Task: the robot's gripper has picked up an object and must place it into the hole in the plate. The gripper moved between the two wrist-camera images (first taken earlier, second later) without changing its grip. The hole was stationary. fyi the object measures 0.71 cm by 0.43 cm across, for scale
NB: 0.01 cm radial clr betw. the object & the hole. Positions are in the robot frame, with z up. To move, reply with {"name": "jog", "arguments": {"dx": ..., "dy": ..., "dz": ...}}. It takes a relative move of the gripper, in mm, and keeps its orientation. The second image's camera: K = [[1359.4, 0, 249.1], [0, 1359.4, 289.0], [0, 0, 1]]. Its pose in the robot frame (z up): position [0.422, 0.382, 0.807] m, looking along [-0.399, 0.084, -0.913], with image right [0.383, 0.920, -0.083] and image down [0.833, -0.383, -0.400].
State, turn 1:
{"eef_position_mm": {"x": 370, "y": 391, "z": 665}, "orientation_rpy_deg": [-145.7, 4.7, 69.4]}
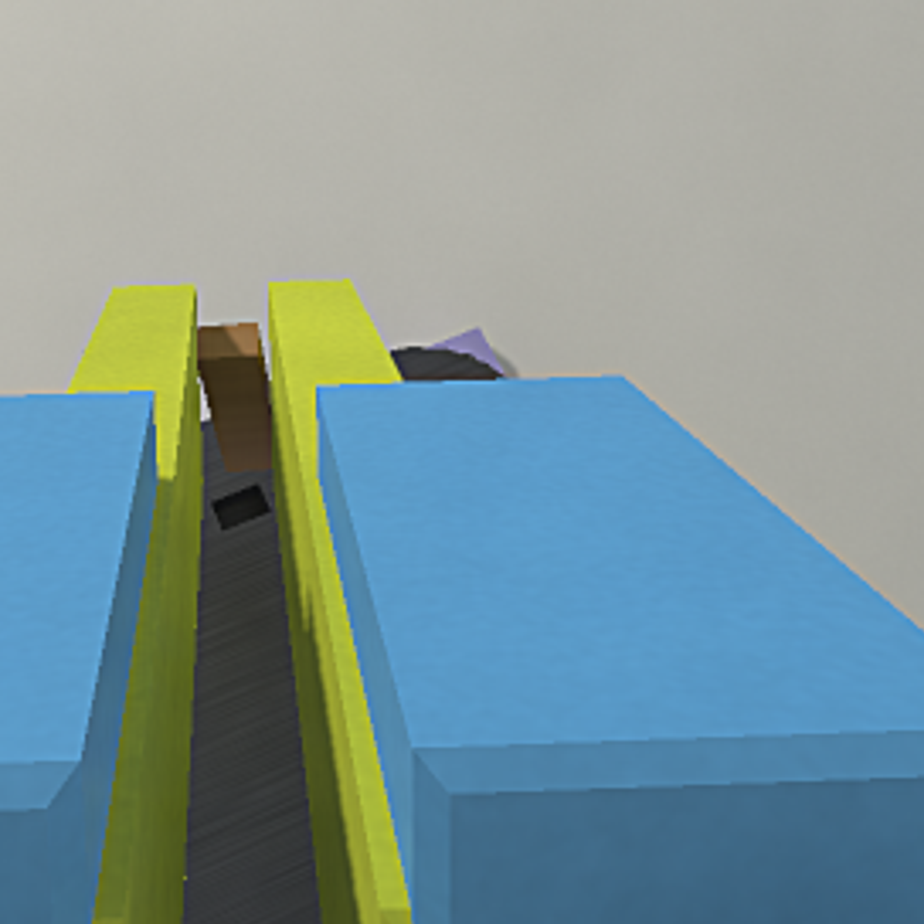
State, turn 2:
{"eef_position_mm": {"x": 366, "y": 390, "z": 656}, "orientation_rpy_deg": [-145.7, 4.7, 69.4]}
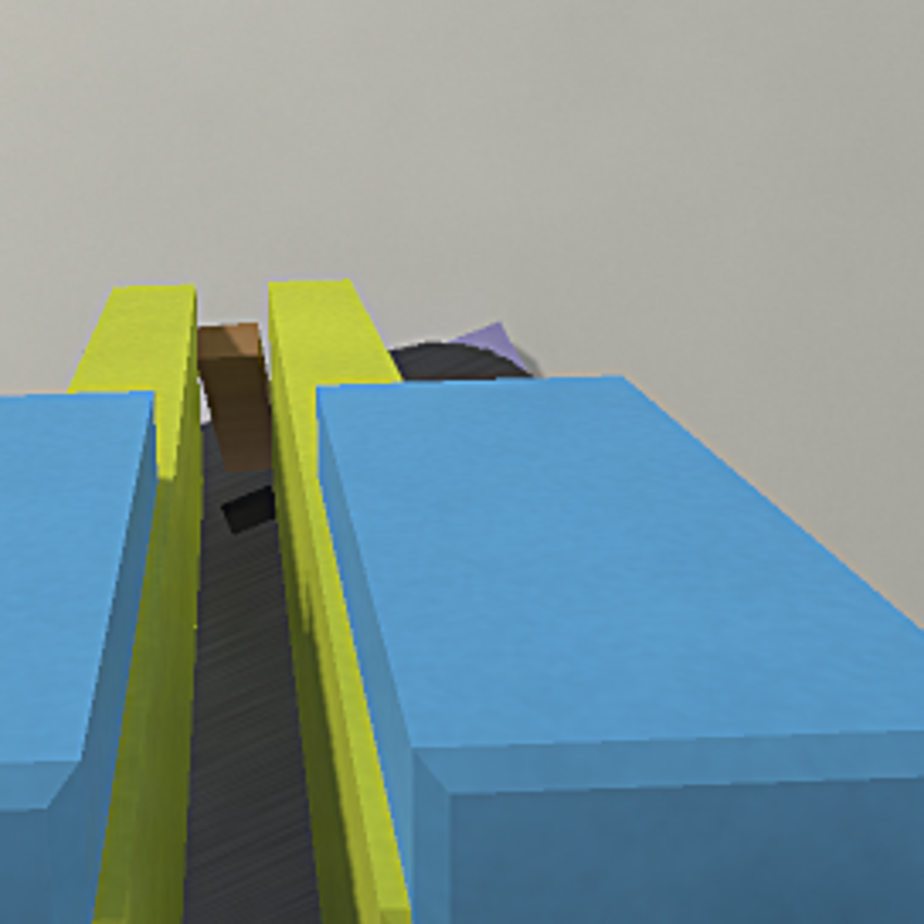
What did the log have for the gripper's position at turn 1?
{"x": 370, "y": 391, "z": 665}
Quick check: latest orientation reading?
[-145.7, 4.7, 69.4]
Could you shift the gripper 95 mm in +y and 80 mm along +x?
{"name": "jog", "arguments": {"dx": 80, "dy": 95, "dz": 0}}
